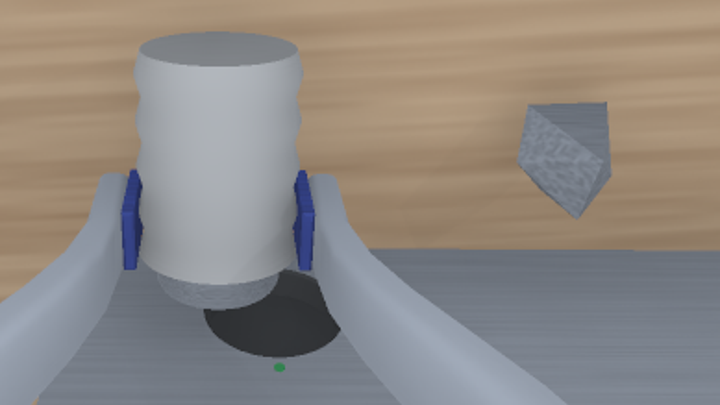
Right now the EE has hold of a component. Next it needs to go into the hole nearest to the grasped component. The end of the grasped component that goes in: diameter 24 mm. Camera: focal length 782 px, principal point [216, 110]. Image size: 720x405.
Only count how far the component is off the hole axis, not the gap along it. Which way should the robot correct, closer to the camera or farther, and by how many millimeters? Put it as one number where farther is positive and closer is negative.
+1.8 mm
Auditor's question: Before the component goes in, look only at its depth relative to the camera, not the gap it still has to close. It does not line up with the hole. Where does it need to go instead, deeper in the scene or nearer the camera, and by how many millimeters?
Deeper in the scene, 1.8 mm
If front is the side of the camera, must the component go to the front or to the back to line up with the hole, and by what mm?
To the back, 1.8 mm.
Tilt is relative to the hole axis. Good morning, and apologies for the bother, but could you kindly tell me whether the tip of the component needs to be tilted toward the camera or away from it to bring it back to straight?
Away
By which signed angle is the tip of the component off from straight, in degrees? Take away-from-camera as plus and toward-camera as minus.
-5°
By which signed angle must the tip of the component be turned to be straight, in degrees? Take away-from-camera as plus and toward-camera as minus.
+5°
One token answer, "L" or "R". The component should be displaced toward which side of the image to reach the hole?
R
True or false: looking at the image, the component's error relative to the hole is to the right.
False
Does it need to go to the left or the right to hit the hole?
right
